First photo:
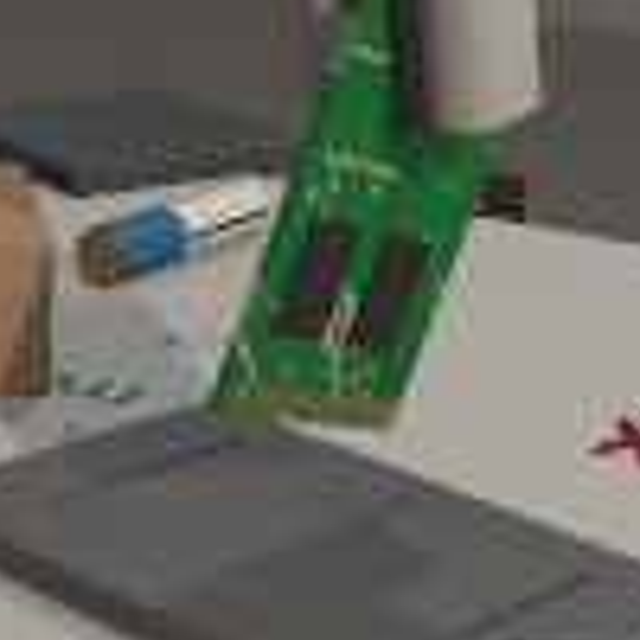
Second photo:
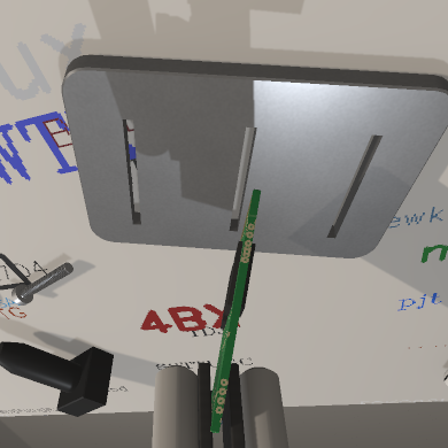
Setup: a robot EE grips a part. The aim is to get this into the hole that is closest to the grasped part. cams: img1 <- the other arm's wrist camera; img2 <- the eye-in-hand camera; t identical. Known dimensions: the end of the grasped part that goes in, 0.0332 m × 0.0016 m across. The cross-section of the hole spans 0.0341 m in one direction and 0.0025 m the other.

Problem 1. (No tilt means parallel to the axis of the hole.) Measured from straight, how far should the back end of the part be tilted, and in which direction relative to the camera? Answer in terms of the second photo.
17°, toward the camera
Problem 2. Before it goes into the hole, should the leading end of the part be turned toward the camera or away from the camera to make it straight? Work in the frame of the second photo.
away
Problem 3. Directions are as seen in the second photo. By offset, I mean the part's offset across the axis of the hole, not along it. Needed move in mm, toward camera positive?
-2.2 mm
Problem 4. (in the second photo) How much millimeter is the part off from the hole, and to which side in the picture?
1.7 mm to the right
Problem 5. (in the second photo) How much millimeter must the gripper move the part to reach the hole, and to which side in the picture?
1.7 mm to the left
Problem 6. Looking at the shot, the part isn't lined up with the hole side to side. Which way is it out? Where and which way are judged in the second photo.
Right
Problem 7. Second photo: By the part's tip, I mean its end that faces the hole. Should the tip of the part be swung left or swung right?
It should be swung left.
